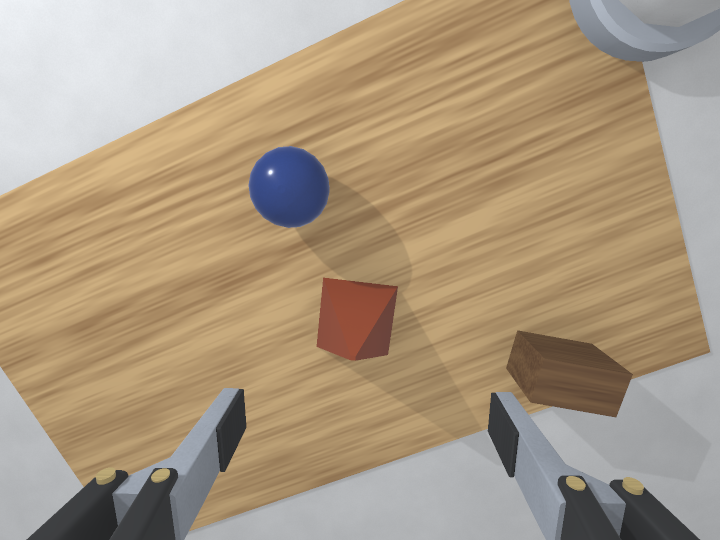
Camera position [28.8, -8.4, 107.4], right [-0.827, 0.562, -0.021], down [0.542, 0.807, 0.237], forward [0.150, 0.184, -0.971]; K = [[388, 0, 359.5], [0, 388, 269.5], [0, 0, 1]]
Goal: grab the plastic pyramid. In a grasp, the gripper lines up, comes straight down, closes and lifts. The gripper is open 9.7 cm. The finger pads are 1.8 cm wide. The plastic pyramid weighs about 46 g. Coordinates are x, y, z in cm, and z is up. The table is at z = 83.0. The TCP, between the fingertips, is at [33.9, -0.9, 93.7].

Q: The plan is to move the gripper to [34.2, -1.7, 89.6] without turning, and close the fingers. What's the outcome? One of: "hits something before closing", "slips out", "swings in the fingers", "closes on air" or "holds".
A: closes on air

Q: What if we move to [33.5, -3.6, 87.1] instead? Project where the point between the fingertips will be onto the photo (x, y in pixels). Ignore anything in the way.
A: [346, 298]

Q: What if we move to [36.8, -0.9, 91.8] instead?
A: [314, 416]
